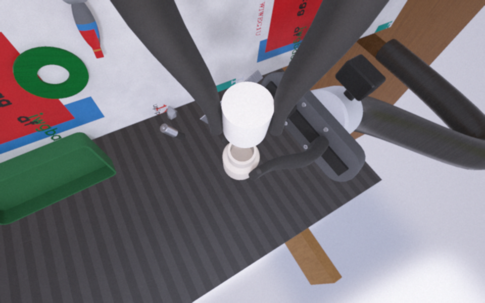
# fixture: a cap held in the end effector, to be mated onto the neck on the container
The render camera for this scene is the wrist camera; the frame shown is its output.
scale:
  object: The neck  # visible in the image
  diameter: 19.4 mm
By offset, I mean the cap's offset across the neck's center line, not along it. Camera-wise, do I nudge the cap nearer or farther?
nearer
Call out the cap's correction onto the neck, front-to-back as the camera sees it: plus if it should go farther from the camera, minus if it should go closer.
-4 mm
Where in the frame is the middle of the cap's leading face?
[244, 127]
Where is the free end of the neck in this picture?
[242, 150]
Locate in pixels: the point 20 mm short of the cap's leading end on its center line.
[247, 109]
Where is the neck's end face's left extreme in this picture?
[227, 147]
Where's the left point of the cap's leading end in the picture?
[223, 124]
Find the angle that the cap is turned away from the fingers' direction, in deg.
4°
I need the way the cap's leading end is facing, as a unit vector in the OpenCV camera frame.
[-0.05, 0.33, 0.94]
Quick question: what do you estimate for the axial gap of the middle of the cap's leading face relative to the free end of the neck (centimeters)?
3.0 cm
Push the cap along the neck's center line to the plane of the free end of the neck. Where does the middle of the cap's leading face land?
[242, 144]
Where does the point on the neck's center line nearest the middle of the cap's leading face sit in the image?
[244, 133]
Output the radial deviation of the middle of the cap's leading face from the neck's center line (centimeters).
0.4 cm
